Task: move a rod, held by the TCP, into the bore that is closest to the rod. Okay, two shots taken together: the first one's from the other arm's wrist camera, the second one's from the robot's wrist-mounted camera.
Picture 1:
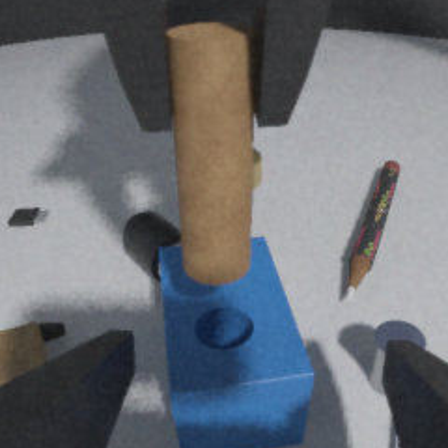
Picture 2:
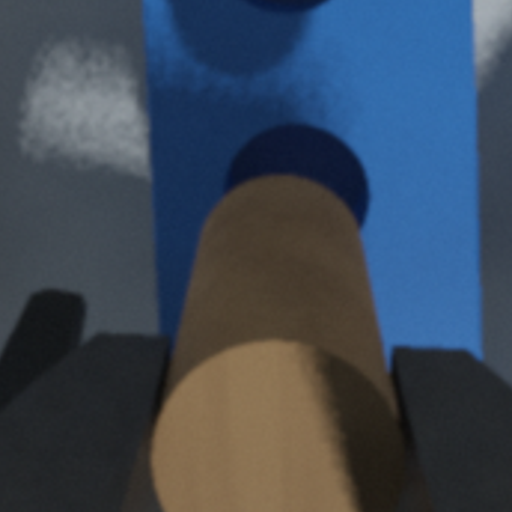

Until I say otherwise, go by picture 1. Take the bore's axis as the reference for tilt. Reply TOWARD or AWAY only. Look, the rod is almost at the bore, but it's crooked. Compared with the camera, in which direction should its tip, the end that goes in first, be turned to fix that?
TOWARD
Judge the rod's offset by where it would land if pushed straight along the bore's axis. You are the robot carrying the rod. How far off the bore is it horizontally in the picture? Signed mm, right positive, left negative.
-1 mm
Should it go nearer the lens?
No
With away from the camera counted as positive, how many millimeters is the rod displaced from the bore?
-2 mm
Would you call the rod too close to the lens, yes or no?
Yes
